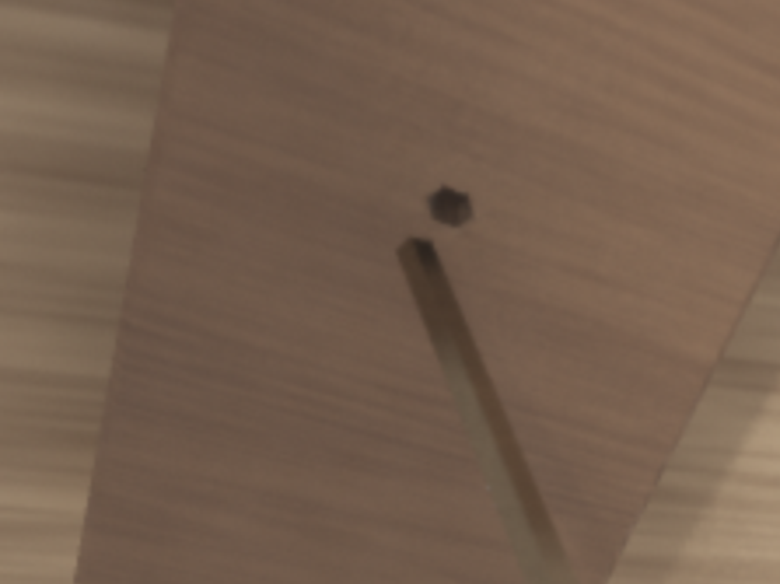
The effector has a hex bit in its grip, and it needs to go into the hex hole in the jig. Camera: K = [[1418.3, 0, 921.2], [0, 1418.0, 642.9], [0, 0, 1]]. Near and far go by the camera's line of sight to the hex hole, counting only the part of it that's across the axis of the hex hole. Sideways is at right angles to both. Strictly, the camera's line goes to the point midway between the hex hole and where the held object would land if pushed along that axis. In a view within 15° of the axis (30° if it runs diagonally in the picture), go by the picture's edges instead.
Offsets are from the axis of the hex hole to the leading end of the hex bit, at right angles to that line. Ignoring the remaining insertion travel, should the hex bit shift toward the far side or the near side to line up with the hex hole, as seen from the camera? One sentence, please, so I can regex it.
It should shift toward the near side.
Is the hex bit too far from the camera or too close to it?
Too far from the camera, by 3 mm.
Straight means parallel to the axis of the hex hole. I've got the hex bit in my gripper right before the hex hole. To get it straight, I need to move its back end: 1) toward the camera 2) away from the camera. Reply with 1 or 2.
2
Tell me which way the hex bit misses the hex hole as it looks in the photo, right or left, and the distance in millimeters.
Left, 2 millimeters
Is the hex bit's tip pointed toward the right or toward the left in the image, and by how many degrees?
Toward the left, 15°
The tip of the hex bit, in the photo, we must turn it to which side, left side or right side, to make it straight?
right
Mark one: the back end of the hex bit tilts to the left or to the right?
right
